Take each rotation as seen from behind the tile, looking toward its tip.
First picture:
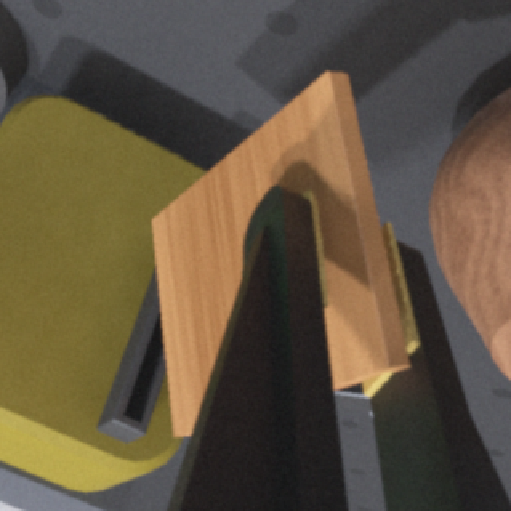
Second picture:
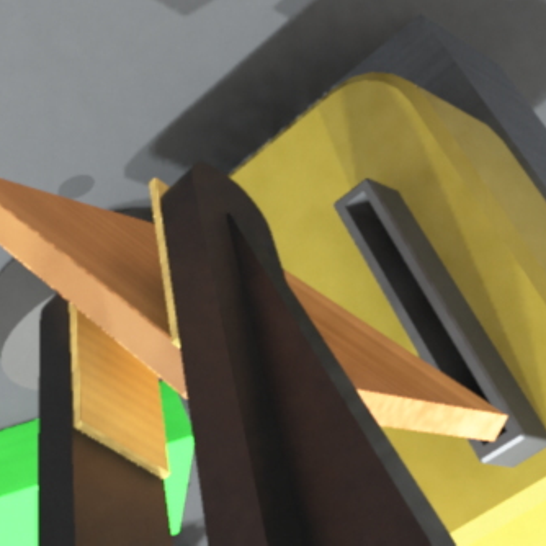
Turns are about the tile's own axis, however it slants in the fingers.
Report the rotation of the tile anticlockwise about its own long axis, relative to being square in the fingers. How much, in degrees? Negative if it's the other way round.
24

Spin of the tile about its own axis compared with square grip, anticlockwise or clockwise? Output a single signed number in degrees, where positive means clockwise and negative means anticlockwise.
-24
